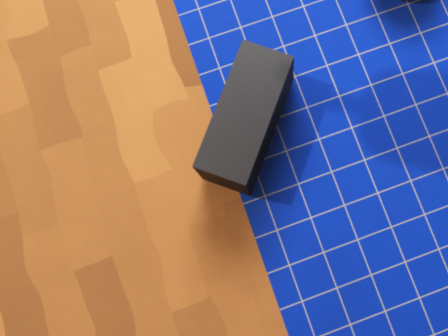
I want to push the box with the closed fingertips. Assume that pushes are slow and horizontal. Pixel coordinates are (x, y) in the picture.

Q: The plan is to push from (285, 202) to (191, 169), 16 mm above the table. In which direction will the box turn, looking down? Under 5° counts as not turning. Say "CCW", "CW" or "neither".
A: CW

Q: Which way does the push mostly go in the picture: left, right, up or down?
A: left
